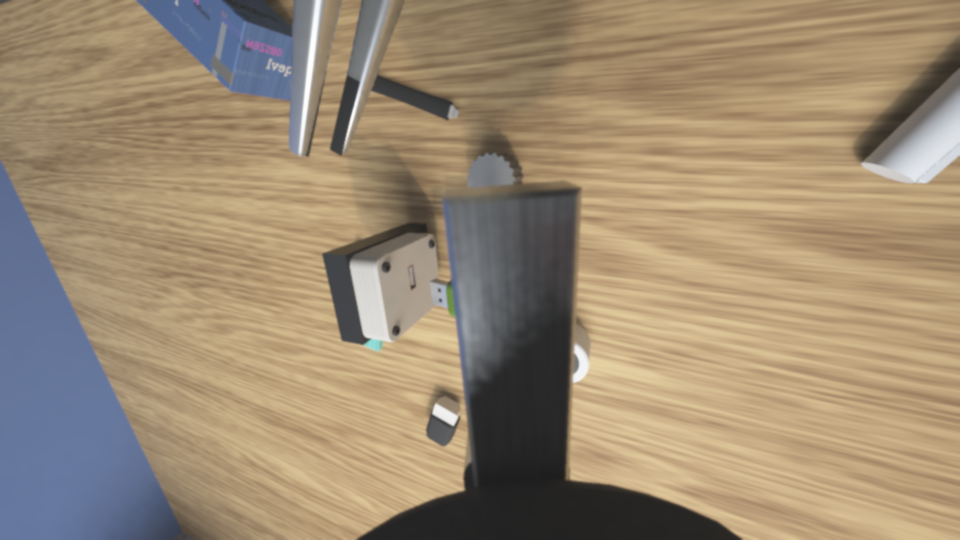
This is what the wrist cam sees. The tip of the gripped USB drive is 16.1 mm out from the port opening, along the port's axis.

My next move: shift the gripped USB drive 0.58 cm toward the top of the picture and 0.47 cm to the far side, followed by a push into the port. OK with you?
Not yet. Swing the gripped USB drive's tail end 6° toward the top of the picture and 11° to the far side, pivoting on its tip. Turn it 2° clockwise, as seen from its tail end. Then make that move, and push it straight in.
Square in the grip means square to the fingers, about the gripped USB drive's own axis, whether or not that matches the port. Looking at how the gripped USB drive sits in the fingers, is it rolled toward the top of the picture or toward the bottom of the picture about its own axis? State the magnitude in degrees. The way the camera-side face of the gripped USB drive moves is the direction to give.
0°
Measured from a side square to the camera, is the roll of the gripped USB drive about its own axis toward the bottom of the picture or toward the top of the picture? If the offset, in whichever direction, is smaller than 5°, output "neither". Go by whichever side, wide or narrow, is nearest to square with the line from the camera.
down
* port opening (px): (412, 277)
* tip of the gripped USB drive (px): (434, 291)
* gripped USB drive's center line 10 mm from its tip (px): (450, 295)
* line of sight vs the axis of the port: 57°
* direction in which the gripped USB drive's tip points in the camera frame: [-0.83, -0.16, 0.54]
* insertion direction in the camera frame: [-0.93, -0.07, 0.36]
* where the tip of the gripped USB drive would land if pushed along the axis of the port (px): (405, 287)
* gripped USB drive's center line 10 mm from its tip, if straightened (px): (452, 293)
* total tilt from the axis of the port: 13°
